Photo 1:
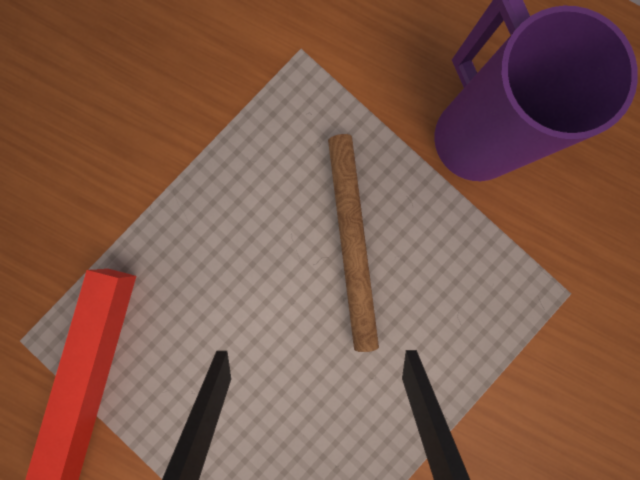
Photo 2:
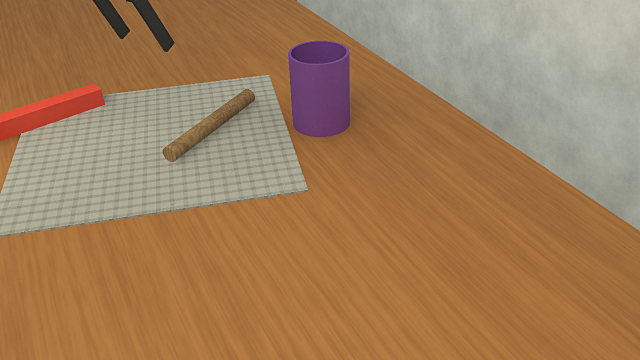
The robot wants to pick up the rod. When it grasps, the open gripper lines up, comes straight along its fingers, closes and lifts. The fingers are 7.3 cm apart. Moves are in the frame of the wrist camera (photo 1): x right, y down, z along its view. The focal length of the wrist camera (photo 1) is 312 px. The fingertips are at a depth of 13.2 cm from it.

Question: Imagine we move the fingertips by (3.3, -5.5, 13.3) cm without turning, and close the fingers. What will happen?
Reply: It's held firmly, and lifts cleanly.

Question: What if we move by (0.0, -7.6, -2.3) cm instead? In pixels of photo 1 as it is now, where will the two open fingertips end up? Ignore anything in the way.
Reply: (211, 171) and (420, 171)

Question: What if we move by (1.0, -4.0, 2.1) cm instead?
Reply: (263, 263) and (411, 263)

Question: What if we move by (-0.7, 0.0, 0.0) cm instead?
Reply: (213, 363) and (386, 362)

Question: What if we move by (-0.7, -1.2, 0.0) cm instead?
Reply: (214, 335) and (387, 335)

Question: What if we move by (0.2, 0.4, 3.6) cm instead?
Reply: (252, 344) and (388, 344)

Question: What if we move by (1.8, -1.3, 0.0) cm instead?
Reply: (273, 332) and (446, 331)

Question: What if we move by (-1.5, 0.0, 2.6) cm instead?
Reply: (215, 343) and (360, 342)
